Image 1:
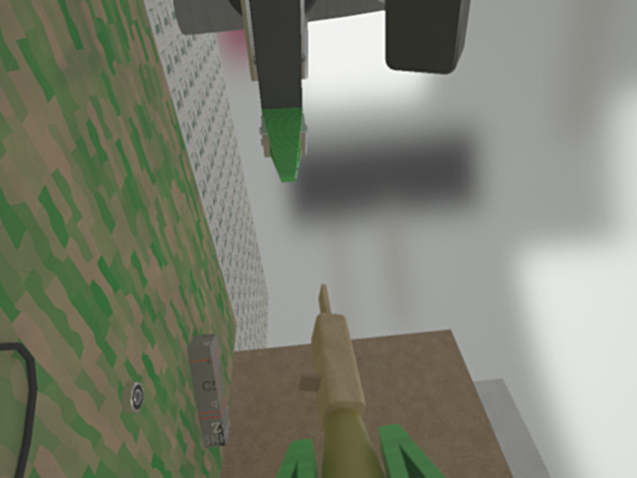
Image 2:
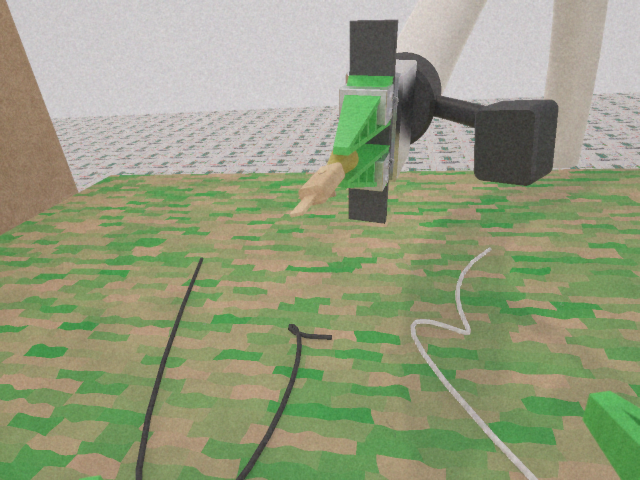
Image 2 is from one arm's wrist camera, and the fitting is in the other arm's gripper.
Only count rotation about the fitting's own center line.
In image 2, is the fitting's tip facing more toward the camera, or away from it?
Toward
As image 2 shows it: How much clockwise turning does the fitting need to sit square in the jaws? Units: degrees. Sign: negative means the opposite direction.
19
